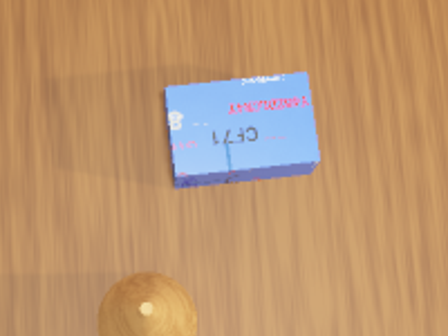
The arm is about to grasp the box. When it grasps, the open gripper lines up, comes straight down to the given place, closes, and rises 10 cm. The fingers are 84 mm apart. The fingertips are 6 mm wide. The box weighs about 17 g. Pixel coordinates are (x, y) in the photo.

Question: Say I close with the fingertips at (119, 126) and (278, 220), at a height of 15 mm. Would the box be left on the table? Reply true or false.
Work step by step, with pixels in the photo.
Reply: Way in: clear.
The fingers overlap it by 11 mm from their tips.
They meet a corner or a slope.
That's too steep for friction to hold.
Answer: true
